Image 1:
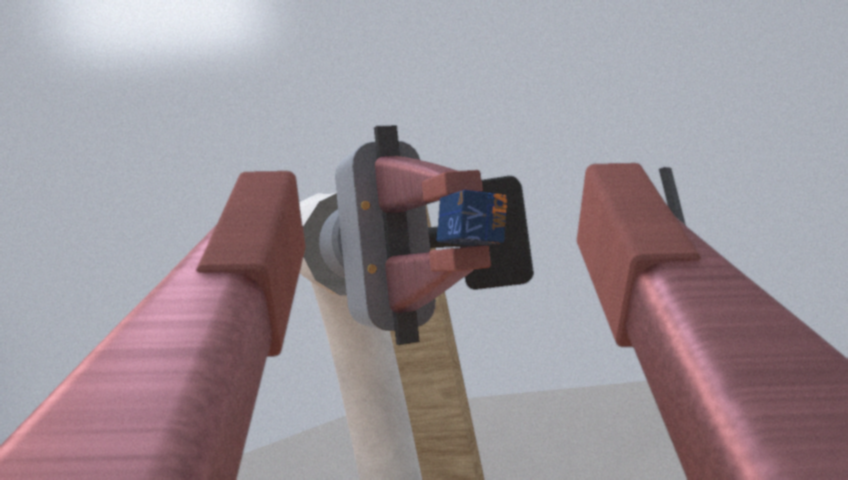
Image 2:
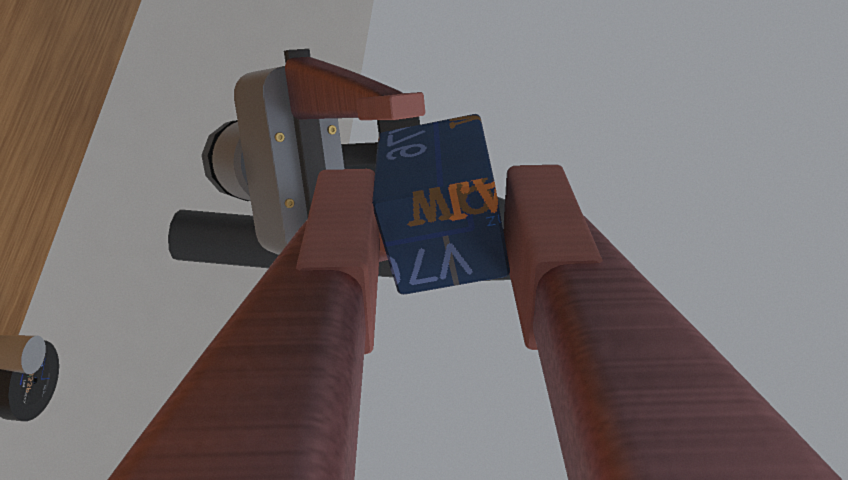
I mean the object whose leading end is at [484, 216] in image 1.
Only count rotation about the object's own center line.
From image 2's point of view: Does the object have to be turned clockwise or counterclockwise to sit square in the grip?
clockwise

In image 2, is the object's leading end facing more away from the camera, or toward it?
away
